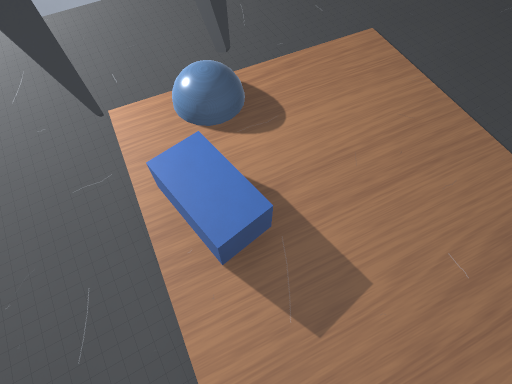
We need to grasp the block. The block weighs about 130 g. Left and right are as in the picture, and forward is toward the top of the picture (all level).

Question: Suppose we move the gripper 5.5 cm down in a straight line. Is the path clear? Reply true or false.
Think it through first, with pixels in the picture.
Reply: Path of the gripper's tip: (166, 81) to (184, 142)
Height above the table: 10.4 cm to 4.9 cm
Nothing is in the way.
Answer: true
